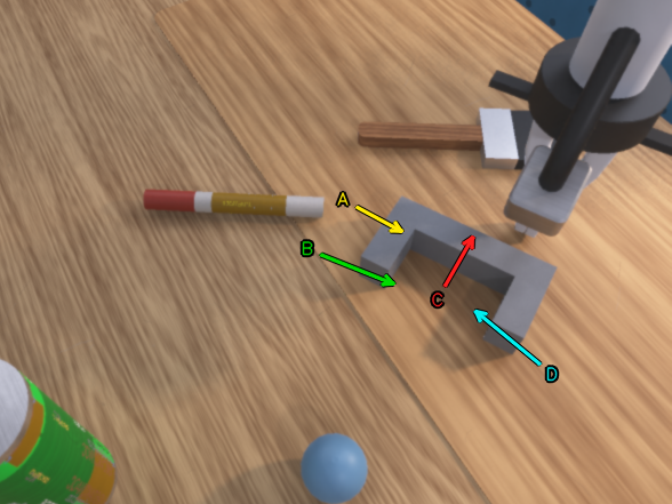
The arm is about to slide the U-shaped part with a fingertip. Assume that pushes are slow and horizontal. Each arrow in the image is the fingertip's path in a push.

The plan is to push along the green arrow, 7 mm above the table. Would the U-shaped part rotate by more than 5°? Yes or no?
Yes

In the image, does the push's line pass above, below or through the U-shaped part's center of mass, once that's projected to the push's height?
Below it

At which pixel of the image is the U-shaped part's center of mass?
(458, 263)

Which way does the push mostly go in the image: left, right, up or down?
right

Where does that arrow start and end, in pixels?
From (321, 255) to (392, 283)
